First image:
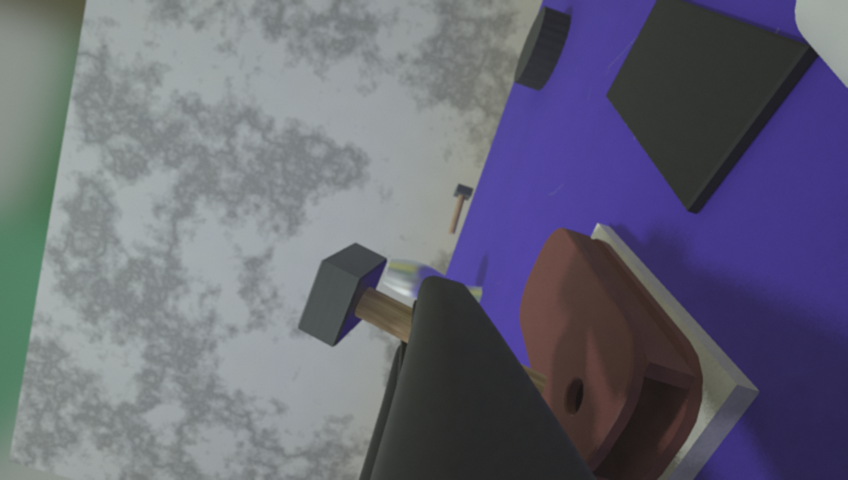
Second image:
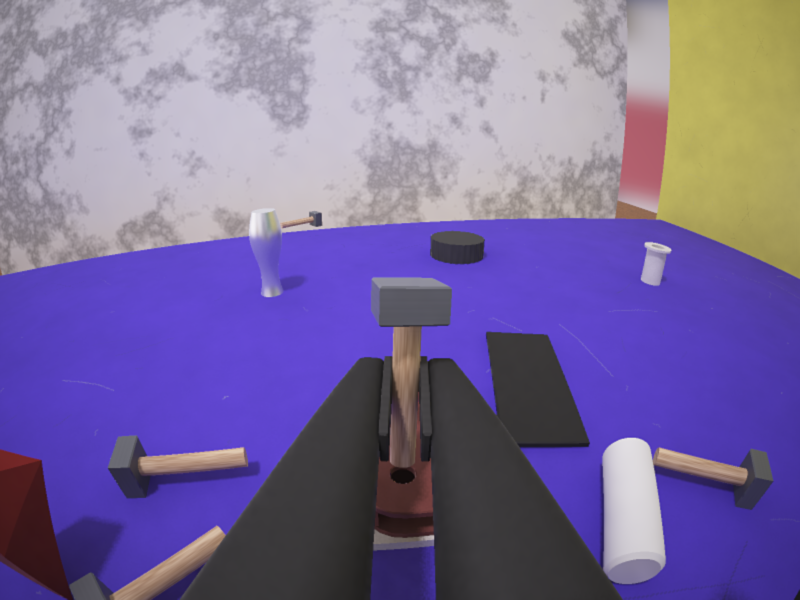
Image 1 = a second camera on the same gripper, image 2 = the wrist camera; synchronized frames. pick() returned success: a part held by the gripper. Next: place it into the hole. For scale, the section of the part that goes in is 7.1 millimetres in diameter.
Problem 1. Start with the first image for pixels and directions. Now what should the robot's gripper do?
Swing the part's tail end 10 degrees down in the image and 10 degrees toward the camera, pivoting on its tip. Shift the part 1 mm up in the image and 1 mm away from the camera. Then guide it straight in.
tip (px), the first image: (538, 391)
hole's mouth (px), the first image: (573, 395)
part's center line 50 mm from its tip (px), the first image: (328, 283)
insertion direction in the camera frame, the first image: [0.95, 0.31, 0.06]
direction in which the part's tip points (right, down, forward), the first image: [0.89, 0.43, -0.15]
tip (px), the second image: (402, 460)
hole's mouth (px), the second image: (402, 473)
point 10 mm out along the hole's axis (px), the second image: (403, 451)
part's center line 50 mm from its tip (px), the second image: (409, 283)
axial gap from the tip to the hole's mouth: 8 mm
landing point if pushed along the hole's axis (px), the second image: (402, 478)
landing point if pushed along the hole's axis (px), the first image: (574, 403)
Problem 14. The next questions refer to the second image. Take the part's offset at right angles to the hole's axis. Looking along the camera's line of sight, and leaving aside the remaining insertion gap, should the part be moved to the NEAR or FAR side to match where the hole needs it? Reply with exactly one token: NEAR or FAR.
FAR
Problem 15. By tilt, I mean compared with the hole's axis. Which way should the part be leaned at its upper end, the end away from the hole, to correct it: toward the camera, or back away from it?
Toward the camera
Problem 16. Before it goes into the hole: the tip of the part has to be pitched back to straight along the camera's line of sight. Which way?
Away from the lens
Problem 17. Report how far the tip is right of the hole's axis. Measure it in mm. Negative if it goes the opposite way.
0
